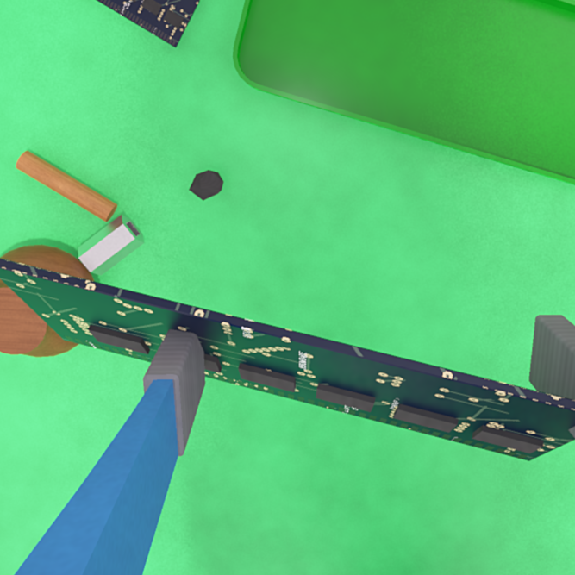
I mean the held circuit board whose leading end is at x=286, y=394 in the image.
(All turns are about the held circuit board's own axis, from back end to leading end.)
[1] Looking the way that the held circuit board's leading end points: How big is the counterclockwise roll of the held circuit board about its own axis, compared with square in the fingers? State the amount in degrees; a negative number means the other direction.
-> -15
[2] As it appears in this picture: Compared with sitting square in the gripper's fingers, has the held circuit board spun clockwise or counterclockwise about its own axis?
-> Clockwise
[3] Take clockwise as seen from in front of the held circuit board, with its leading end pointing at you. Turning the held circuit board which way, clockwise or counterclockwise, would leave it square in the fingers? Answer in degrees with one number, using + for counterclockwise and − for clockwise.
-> -15
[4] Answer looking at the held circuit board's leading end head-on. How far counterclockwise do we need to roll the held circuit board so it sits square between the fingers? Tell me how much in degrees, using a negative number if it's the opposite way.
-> -15
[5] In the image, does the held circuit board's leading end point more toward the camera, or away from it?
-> Away
